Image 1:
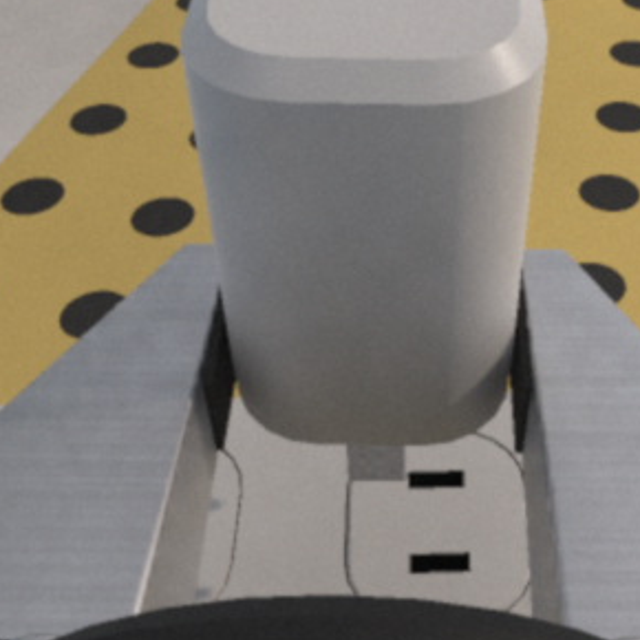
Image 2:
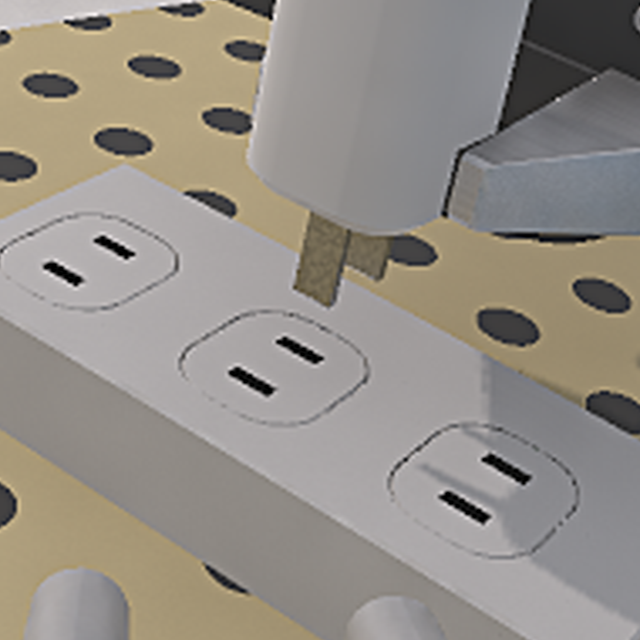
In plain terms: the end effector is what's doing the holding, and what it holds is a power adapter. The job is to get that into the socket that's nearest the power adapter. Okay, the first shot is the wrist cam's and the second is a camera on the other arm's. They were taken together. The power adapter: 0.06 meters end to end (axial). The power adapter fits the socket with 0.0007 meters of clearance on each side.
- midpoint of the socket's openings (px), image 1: (437, 519)
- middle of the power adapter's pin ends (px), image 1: (378, 431)
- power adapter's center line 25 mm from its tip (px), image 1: (375, 281)
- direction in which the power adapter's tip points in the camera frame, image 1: [-0.03, 0.72, 0.69]
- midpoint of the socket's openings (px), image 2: (276, 365)
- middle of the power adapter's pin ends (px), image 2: (338, 285)
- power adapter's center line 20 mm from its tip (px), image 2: (368, 160)
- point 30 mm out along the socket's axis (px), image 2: (315, 193)
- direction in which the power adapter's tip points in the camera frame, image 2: [-0.12, 0.79, 0.60]
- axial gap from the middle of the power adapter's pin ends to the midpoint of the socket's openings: 18.1 mm
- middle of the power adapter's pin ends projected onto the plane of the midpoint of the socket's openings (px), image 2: (313, 386)
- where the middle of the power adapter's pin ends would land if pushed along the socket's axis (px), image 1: (384, 521)
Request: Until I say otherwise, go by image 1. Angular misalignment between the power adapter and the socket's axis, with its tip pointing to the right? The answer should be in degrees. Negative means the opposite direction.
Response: -1
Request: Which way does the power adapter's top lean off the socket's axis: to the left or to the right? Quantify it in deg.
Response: 1° right
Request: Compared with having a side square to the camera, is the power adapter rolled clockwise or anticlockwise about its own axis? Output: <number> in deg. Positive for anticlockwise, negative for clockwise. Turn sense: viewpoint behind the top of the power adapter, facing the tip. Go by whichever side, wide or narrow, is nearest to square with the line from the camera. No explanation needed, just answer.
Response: -3
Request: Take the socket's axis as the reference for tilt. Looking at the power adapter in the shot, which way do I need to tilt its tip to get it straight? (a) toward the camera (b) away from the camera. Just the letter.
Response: a
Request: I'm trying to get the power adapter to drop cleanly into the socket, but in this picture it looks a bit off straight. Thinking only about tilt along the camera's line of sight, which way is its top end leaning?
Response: Toward the camera
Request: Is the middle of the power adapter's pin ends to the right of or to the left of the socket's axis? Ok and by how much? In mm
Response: 7.0 mm left
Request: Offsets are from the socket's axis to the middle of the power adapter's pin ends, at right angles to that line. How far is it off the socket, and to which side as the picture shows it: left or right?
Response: 7.0 mm to the left
